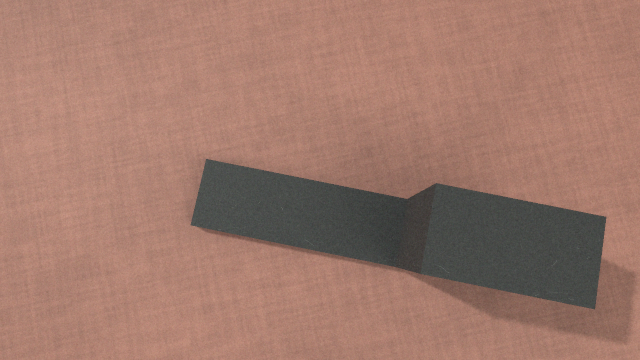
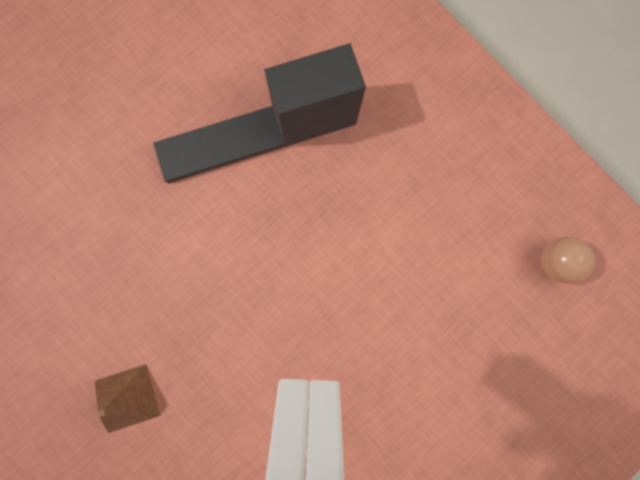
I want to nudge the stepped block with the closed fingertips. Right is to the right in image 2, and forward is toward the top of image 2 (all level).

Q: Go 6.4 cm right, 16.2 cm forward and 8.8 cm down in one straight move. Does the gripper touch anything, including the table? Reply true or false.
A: false
